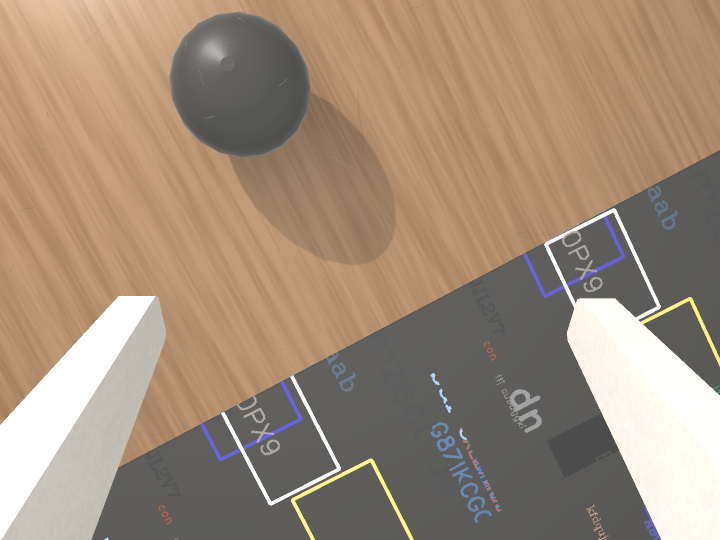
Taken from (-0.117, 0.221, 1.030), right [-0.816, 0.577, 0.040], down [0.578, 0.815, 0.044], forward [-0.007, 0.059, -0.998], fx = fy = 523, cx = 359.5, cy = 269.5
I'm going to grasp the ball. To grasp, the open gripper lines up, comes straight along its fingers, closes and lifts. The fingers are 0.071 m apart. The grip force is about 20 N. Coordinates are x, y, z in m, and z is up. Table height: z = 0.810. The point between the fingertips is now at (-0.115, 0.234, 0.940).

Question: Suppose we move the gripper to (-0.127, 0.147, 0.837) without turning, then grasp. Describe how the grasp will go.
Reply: It's held firmly, and lifts cleanly.
